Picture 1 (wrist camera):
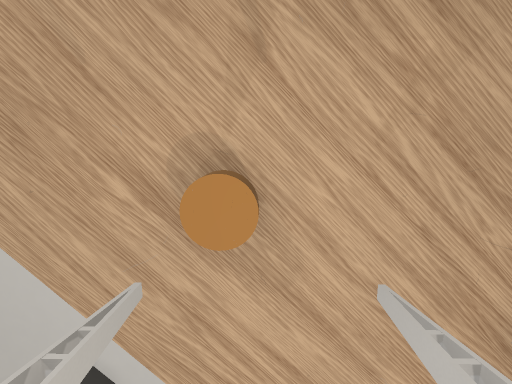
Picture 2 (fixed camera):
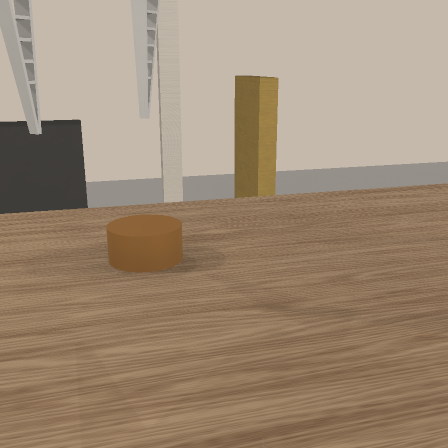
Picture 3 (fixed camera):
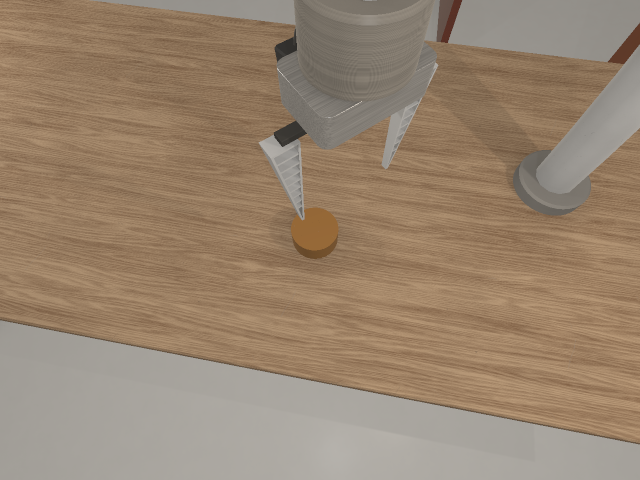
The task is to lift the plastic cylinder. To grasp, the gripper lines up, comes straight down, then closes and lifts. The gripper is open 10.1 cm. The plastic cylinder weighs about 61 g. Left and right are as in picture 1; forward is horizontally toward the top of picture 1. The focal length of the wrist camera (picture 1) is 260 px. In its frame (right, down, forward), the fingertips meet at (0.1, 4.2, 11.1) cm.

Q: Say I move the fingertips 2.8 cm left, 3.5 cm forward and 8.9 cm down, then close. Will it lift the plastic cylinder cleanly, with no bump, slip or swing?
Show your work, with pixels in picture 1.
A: Open fingertips: (154, 180) and (289, 180)
Their height above the table: 1.5 cm
Way in: clear.
The fingers overlap it by 1.3 cm from their tips.
They meet a corner or a slope.
That's too steep for friction to hold.
Answer: No

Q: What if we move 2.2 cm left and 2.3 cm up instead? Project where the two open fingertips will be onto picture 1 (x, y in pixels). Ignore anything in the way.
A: (50, 325) and (343, 328)

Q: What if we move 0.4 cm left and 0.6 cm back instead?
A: (133, 302) and (366, 304)
